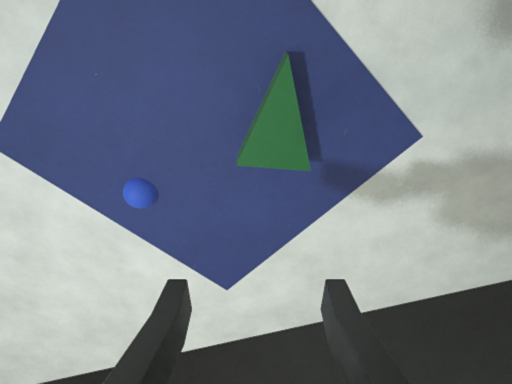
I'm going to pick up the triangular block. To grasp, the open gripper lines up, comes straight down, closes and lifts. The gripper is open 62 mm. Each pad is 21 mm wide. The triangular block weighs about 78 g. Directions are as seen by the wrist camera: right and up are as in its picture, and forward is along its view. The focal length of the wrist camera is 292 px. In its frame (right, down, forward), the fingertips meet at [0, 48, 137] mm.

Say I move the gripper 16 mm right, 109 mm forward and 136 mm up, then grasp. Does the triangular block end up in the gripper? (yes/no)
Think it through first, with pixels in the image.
Open fingertips: [238, 86] and [312, 86]
Their height above the table: 9 mm
Way in: clear.
The fingers overlap it by 18 mm from their tips.
Width at the pads: 25 mm
Once gripped, the pads press on it about 20° from head-on.
Weight: about 78 g
Center of mass: [276, 130], 35 mm horizontally from the middle of where it's gripped
The pads can hold that.
Answer: yes

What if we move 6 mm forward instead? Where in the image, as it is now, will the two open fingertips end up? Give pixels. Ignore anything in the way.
[192, 291] and [320, 291]

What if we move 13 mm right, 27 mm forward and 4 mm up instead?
[223, 271] and [334, 271]

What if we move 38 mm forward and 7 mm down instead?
[204, 284] and [308, 284]

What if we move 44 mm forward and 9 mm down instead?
[205, 285] and [306, 285]
